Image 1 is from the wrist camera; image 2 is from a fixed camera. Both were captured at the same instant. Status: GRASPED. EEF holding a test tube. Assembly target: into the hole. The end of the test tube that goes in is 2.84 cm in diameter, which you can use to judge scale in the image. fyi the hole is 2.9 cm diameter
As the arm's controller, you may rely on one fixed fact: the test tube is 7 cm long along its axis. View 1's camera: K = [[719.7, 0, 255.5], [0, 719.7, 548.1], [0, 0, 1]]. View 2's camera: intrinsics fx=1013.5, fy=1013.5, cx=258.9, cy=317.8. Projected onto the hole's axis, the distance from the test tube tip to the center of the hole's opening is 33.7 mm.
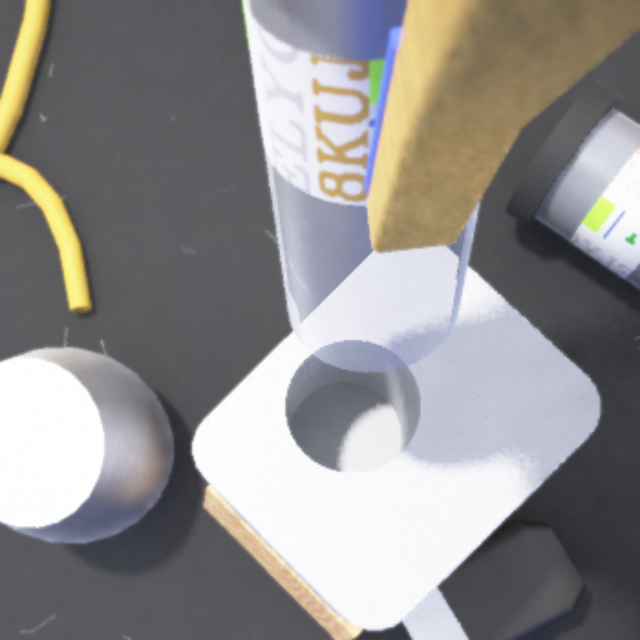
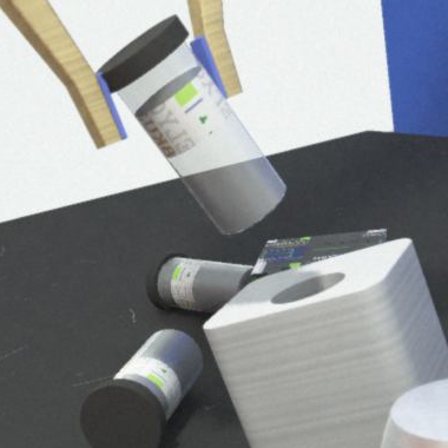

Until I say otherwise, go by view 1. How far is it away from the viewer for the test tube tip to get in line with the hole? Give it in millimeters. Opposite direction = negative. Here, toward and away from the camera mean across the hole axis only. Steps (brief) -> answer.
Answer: View 1: tip at x=372, y=304, hole at x=352, y=406
View 2: tip at x=254, y=211, hole at x=307, y=288
Let g be the gap along the axis, d the offset away from view 1's camera, and s the offset to the right in view 1
s ≈ -0.9 mm
In view 1 it looks 17.0 mm out along the axis: 0.26 g + 0.97 d + 0.01 s = 17.0
In view 2 it looks 32.4 mm out along the axis: 0.98 g - 0.03 d + 0.22 s = 32.4
Solving: g = 33.5 mm, d = 8.5 mm
Answer: -8.5
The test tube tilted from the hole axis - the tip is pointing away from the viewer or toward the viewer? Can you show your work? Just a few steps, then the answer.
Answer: If it were straight, the test tube would be seen about 23° from end-on
It's seen about 39° from end-on
Its rear end leans 39 - 23 = 16° away from the viewer, so its tip points toward the viewer
Answer: toward
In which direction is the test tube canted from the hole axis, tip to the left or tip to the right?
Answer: right
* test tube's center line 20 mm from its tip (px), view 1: x=374, y=210
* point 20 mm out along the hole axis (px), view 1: x=359, y=378
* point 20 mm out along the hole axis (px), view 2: x=289, y=237
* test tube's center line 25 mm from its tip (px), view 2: x=214, y=155
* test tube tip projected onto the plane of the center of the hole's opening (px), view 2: x=286, y=297
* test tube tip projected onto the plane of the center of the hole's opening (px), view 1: x=358, y=366
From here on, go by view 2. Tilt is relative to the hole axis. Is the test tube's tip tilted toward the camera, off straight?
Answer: No.
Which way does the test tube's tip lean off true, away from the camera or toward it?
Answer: Away
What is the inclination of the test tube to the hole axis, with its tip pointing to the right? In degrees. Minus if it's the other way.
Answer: 14
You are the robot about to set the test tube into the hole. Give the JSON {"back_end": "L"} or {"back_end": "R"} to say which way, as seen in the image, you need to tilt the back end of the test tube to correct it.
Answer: {"back_end": "R"}
